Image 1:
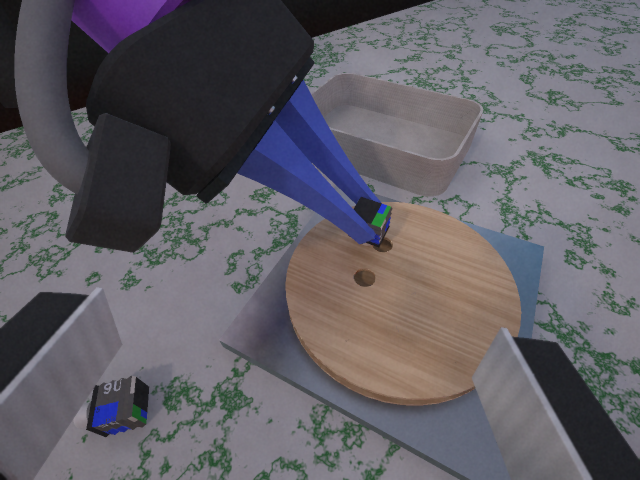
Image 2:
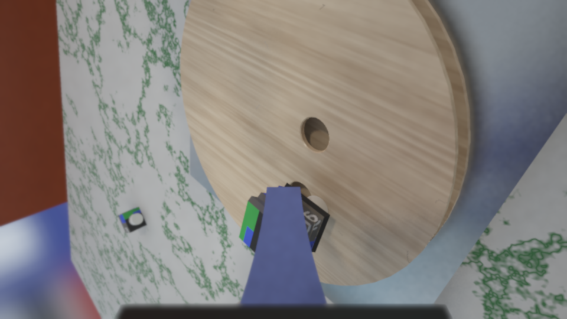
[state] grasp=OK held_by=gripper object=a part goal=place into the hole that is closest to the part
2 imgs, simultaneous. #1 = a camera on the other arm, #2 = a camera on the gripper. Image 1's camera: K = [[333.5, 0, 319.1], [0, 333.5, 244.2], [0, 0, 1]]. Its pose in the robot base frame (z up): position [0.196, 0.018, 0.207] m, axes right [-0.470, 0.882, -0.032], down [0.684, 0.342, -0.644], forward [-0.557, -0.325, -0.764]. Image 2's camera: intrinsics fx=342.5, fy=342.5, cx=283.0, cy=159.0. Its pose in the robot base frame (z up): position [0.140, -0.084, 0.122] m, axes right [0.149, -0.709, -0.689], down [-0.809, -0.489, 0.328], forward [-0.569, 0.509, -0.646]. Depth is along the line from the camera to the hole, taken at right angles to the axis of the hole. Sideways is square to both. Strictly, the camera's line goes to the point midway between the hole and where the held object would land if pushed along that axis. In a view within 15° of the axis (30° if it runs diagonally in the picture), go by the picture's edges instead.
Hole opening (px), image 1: [382, 244]
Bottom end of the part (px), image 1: [368, 239]
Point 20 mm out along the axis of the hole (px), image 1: [385, 224]
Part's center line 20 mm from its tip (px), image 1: [369, 222]
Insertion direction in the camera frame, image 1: [0.03, 0.64, 0.76]
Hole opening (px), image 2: [299, 196]
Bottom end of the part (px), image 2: [316, 209]
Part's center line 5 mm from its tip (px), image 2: [309, 212]
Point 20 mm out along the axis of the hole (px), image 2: [267, 216]
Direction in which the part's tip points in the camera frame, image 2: [0.67, -0.20, 0.71]
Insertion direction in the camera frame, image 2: [0.69, -0.33, 0.65]
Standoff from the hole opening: 1.0 mm
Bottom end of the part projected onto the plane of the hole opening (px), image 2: [318, 208]
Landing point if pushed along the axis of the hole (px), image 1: [368, 240]
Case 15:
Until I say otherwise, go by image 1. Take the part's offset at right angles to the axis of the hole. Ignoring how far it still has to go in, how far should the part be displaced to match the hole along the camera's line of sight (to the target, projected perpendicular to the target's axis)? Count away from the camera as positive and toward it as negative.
-1.8 mm
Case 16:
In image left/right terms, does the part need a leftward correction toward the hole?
No
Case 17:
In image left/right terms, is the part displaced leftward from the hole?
Yes
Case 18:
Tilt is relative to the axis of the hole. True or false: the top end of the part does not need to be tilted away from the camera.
False
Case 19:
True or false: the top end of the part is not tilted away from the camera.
True
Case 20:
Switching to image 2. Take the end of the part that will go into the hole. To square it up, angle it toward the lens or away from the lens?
Toward the lens
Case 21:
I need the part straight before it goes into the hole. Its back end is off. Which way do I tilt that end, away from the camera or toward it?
Away from the camera.
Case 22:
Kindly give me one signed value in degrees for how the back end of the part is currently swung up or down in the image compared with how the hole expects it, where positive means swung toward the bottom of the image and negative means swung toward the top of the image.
-4.9°
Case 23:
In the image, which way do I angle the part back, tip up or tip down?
Tip up
